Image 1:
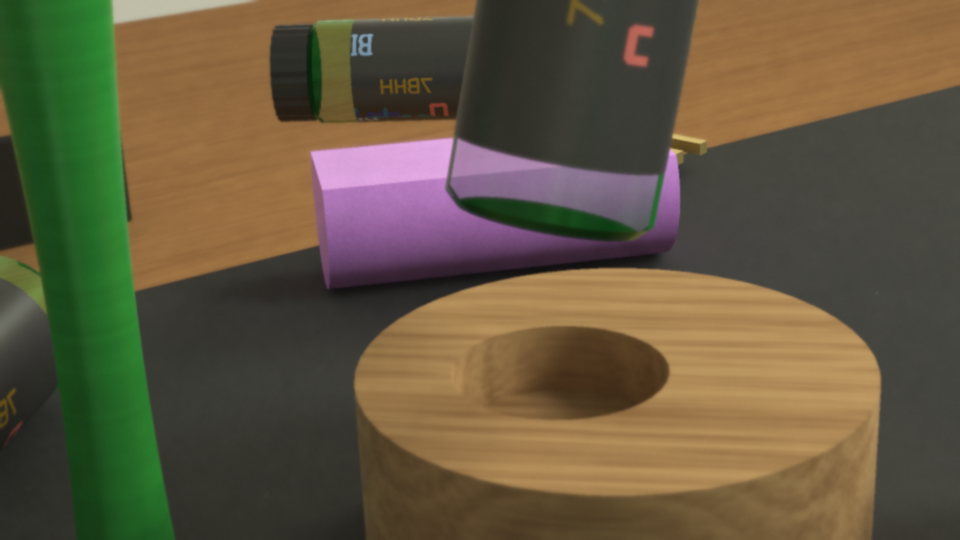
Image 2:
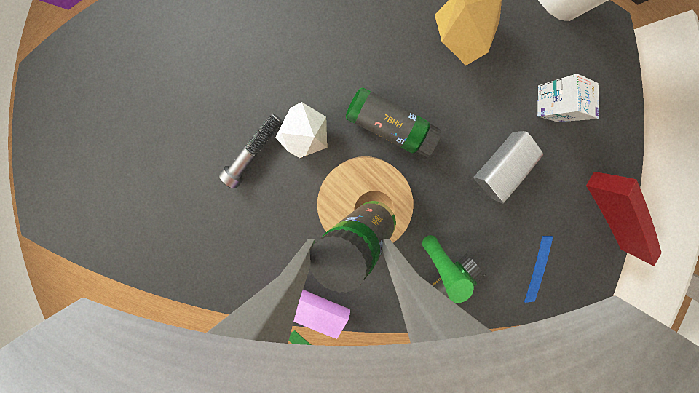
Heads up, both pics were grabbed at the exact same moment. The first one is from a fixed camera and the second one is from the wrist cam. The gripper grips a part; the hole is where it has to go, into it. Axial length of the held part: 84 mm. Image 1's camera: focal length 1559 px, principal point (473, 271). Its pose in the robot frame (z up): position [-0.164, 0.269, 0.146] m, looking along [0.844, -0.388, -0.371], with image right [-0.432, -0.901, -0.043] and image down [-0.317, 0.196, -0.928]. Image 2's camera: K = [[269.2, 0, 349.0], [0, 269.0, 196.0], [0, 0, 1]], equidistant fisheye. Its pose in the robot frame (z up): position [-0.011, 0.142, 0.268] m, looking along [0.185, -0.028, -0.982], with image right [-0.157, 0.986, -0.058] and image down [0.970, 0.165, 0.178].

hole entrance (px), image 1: (559, 370)
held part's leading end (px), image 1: (547, 218)
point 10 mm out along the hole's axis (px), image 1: (558, 314)
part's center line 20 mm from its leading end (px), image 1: (570, 94)
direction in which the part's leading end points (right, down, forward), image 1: [-0.17, 0.96, 0.20]
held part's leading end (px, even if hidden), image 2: (375, 221)
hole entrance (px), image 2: (374, 210)
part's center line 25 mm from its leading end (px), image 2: (367, 230)
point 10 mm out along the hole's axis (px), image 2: (374, 213)
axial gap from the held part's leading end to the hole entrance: 26 mm
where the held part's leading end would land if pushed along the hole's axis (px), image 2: (374, 213)
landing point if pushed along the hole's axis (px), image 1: (551, 365)

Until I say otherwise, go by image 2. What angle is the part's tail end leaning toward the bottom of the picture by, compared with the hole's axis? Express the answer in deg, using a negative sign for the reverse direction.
1

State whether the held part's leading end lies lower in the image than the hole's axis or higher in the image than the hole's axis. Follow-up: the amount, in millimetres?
2 mm lower

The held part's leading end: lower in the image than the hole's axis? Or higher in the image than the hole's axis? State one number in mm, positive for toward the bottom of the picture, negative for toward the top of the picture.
2

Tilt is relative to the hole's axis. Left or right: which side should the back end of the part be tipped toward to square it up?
Right

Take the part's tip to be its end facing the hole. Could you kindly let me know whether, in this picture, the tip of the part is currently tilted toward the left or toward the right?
The tip is tilted toward the right.

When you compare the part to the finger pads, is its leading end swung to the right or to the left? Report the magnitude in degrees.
19° right

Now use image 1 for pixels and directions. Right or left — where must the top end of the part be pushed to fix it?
It must be pushed to the left.

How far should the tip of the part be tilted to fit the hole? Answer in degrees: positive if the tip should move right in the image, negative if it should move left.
+12°
